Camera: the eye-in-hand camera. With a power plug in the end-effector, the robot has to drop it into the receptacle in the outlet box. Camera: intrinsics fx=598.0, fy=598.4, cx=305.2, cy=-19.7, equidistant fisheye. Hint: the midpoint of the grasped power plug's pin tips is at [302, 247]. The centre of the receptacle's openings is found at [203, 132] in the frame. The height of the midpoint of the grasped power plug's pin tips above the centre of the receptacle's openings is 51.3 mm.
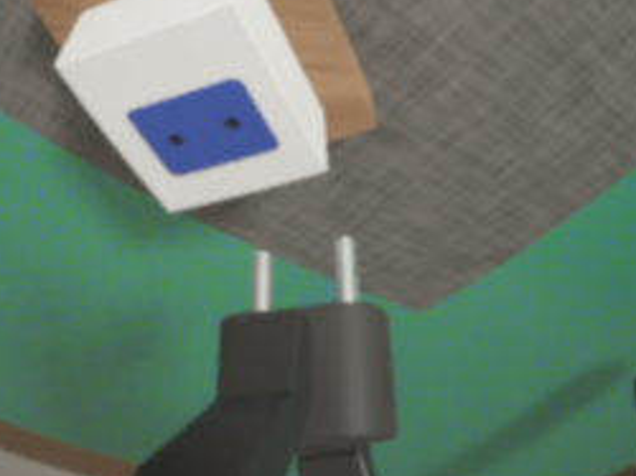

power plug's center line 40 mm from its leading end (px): [304, 429]
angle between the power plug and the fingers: 18°
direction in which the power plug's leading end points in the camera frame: [-0.01, -0.67, 0.74]
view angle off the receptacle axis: 44°
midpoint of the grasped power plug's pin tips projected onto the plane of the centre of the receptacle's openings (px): [298, 97]
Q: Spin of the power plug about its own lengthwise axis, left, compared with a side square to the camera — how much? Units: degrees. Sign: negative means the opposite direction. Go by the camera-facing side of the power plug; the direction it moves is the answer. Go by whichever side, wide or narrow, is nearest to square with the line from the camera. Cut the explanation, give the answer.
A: 23
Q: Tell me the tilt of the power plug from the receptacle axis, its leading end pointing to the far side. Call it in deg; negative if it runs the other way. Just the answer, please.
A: -13
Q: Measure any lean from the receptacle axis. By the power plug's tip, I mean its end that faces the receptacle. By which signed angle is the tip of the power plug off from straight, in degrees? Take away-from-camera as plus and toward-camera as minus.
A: -13°
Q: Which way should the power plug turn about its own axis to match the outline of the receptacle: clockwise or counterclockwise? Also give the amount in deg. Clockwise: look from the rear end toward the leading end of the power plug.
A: clockwise, 1°
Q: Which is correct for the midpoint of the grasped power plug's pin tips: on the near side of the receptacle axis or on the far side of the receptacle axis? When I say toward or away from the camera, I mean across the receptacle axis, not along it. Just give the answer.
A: near side
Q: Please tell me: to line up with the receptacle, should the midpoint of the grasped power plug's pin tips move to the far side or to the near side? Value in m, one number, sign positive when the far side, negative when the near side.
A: 0.016
